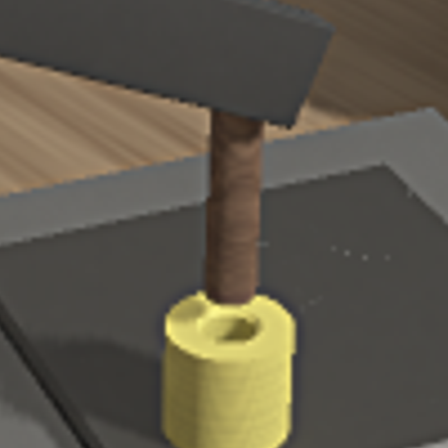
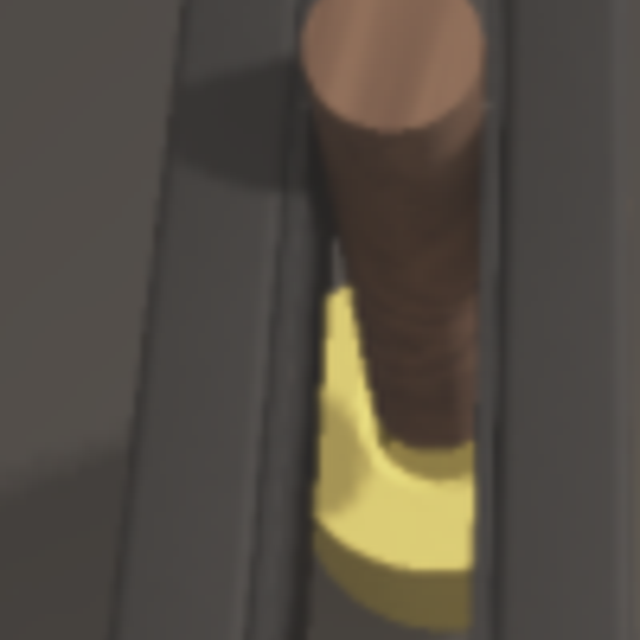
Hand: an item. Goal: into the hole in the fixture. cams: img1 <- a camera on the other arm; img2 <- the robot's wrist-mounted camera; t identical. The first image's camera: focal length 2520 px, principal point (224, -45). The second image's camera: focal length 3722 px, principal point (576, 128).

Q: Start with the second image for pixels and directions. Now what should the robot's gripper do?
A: It's lined up and straight, so slide it straight in.
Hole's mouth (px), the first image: (229, 325)
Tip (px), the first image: (229, 292)
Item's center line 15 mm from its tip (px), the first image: (234, 178)
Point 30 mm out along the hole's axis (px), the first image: (236, 94)
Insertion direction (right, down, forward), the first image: [-0.03, 0.91, 0.41]
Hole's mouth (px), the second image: (439, 411)
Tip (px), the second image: (434, 387)
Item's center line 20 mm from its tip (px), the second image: (418, 255)
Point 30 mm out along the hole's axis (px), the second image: (411, 214)
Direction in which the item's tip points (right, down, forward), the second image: [0.00, 0.33, 0.94]
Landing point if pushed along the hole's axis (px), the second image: (437, 411)
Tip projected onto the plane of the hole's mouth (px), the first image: (228, 325)
